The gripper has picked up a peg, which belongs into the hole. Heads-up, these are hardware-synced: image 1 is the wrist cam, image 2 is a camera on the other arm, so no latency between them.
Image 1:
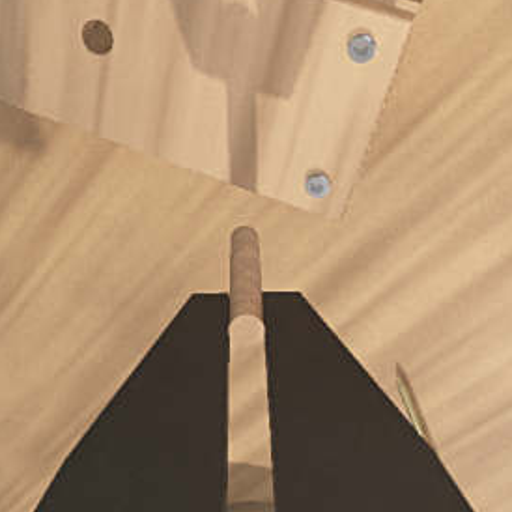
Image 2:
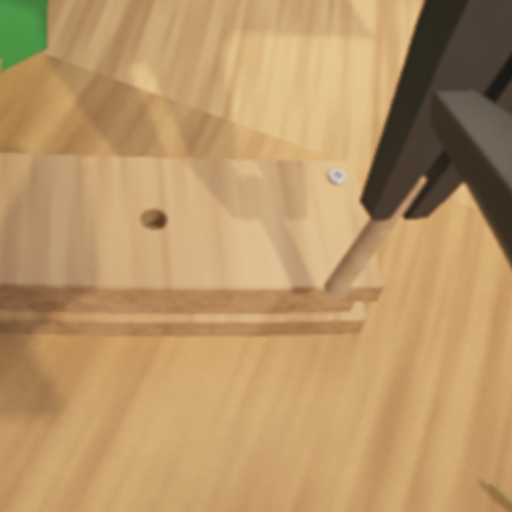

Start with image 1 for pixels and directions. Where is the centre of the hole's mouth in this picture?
(96, 37)

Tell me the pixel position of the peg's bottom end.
(244, 238)

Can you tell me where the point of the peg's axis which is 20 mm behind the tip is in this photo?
(245, 294)

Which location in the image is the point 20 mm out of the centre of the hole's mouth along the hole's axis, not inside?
(29, 70)

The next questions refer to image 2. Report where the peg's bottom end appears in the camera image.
(334, 289)

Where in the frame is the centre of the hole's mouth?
(153, 218)

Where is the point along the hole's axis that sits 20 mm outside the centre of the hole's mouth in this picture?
(163, 155)

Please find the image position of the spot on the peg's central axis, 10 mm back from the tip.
(359, 253)

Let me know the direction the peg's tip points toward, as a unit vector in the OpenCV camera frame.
[-0.33, 0.79, 0.52]

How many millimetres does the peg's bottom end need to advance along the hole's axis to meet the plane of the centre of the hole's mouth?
6.9 mm

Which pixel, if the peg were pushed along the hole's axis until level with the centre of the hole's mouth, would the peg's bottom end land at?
(325, 307)

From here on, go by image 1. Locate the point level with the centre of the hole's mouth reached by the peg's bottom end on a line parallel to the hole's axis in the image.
(256, 220)

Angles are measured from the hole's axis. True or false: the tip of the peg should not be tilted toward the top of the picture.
False

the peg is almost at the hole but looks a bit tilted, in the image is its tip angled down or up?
its tip is angled down.

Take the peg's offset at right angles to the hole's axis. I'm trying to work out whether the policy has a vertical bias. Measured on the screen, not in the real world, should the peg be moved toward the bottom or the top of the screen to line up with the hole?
Top

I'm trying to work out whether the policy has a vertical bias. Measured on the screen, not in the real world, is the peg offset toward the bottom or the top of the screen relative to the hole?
Bottom

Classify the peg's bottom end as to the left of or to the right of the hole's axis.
Right

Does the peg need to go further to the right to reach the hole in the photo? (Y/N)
N

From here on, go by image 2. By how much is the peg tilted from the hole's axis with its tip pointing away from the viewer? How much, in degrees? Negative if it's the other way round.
-14

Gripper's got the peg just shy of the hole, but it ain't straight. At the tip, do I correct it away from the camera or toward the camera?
Away

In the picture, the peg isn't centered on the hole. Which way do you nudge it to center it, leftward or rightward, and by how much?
Leftward, 38.5 mm

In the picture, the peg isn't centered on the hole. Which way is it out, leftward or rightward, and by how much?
Rightward, 38.5 mm

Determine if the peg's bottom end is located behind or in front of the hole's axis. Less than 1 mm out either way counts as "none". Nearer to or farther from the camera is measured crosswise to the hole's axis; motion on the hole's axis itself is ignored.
In front

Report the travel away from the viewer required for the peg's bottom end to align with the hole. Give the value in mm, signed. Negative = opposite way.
9.1
